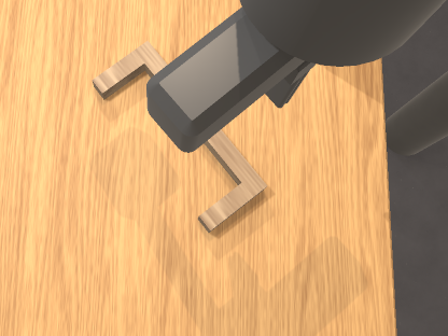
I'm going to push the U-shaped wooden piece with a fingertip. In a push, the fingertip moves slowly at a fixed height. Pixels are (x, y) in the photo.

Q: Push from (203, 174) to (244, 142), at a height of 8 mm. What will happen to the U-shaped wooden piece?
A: It slides, and turns counterclockwise by about 15° (seen from above).
